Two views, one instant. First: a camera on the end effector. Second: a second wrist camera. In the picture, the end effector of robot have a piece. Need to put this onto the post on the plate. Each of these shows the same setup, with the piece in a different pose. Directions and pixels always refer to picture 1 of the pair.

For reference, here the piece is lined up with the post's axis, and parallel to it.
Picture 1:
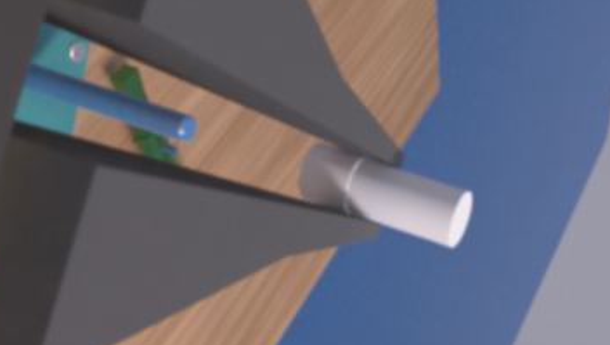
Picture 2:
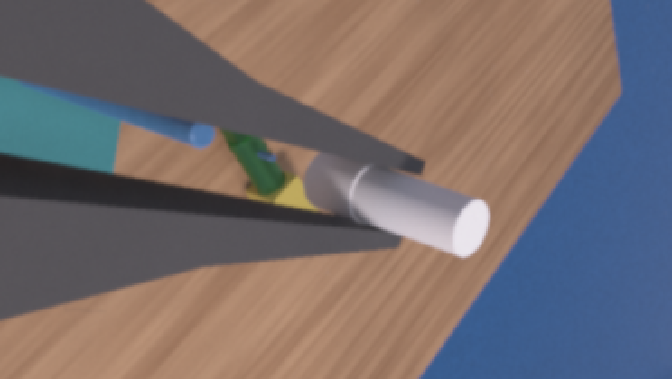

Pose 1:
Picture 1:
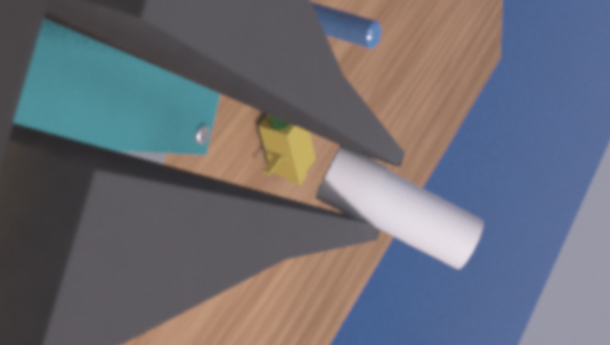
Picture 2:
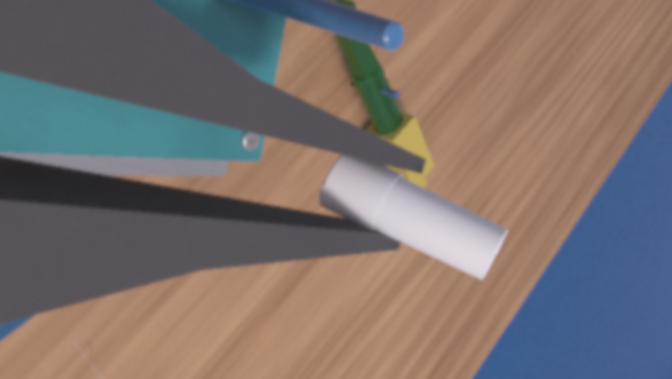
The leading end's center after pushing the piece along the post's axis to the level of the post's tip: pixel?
(315, 166)

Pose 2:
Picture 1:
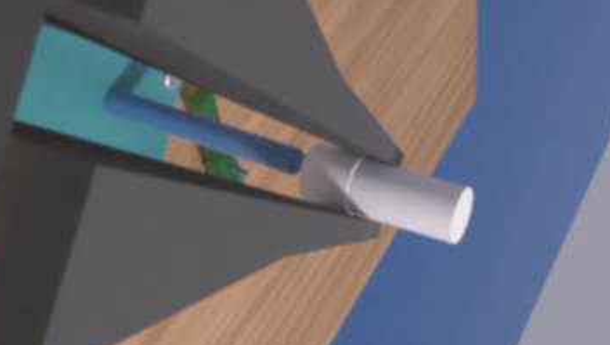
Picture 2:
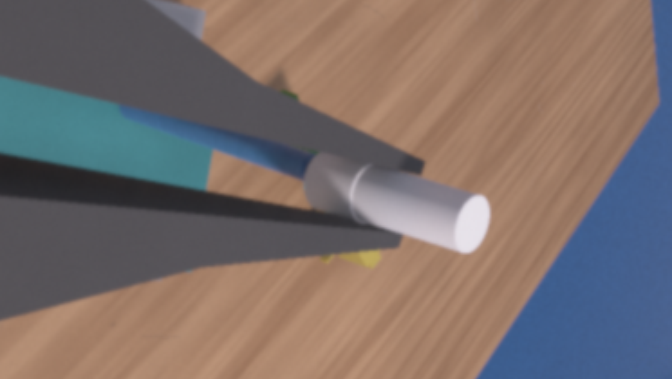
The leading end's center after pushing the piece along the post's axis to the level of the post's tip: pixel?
(294, 165)
